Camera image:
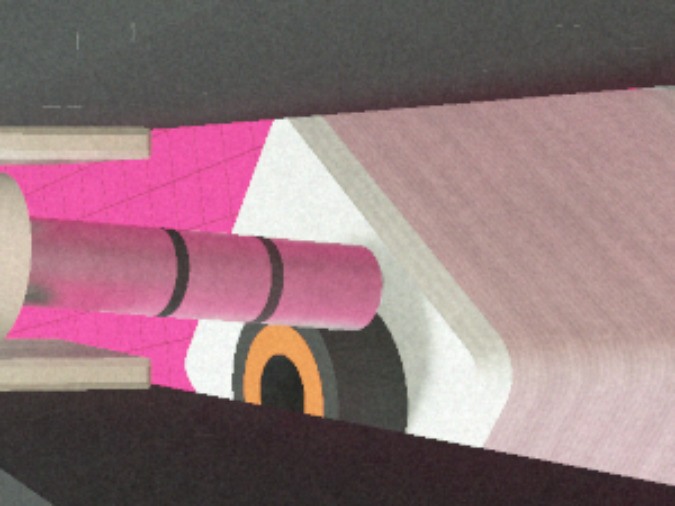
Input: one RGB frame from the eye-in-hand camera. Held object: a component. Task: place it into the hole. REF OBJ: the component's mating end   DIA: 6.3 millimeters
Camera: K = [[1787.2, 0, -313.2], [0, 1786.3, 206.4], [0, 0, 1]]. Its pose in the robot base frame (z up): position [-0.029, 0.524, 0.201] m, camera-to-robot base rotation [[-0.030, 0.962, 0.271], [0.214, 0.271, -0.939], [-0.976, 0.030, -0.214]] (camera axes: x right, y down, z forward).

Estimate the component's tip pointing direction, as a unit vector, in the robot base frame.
[0.12, -0.01, -0.99]
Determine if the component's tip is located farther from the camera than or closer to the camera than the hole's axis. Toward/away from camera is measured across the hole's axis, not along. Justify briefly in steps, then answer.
Tip at (366, 288), hole at (282, 396)
Gap along the axis ≈ 3.4 mm
Pushed straight in, it lands at (406, 286)
Its miss has a component of 133.0 px closer to the camera
Scale that way ≈ 7.14 px/mm
Offset = 133.0 / 7.14 = 18.6 mm
Answer: Closer
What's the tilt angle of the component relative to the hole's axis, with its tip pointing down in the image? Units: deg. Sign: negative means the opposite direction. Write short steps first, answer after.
Tip at (366, 288)
20 mm back along its center line: (121, 268)
If it were straight, that would be at (115, 299)
The difference has a component of 29.9 px up in the image
At about 14.03 px/mm, that's 29.9 / 14.03 = 2.1 mm
Its back end leans asin(2.1 / 20) = 6° that way, so its tip points down in the image
Answer: 6
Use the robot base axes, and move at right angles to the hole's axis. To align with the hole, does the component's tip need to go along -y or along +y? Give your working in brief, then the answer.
Move down in the image ≈ 8.1 mm, along [0.93, 0.37, 0.00]
Move farther from the camera ≈ 18.6 mm, along [0.37, -0.93, 0.00]
y: 8.1 × 0.37 + 18.6 × -0.93 = -14.3 mm
Answer: -y
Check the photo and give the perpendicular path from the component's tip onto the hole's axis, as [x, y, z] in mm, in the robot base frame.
[14.4, -14.3, 0.0]
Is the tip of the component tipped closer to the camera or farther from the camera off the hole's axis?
Farther
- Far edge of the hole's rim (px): (260, 396)
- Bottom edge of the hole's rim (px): (285, 438)
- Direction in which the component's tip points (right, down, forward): [0.96, 0.08, 0.25]
